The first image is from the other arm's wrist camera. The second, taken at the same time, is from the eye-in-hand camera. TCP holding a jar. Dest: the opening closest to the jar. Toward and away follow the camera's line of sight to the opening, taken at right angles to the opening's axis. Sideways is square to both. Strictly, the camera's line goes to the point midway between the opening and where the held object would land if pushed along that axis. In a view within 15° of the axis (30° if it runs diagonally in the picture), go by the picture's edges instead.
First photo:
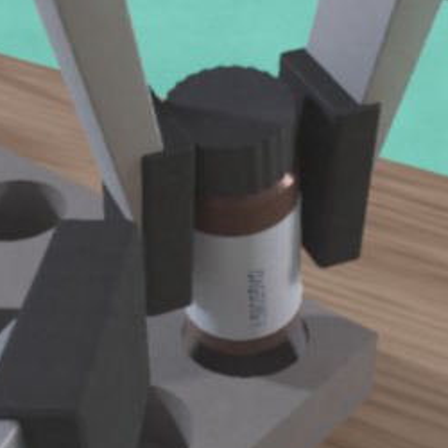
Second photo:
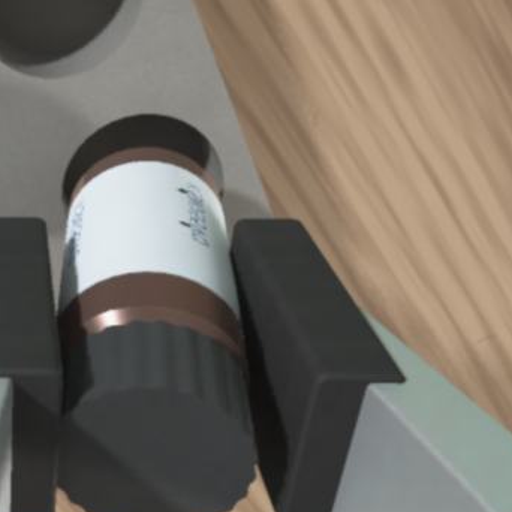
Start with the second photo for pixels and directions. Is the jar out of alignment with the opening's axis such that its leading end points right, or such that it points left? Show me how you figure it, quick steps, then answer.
Leading end at (143, 208)
50 mm back along its center line: (148, 407)
If it were straight, that would be at (207, 367)
The difference has a component of 70.1 px left
At about 8.14 px/mm, that's 70.1 / 8.14 = 8.6 mm
Its rear end leans asin(8.6 / 50) = 10° that way, so its leading end points right
Final answer: Right

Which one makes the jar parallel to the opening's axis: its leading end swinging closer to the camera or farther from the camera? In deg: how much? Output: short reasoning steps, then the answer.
If it were straight, the jar would be seen about 25° from end-on
It's seen about 30° from end-on
Its rear end leans 30 - 25 = 5° farther from the camera, so its leading end points closer to the camera
Final answer: 5° farther
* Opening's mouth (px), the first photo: (244, 334)
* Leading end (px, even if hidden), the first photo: (244, 315)
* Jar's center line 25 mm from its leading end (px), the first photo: (238, 236)
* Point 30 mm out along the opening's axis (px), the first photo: (246, 226)
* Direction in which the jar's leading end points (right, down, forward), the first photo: [0.05, 0.68, 0.73]
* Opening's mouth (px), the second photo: (142, 191)
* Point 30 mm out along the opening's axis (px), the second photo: (172, 266)
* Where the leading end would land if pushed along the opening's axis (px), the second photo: (138, 194)
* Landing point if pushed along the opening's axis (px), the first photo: (243, 336)
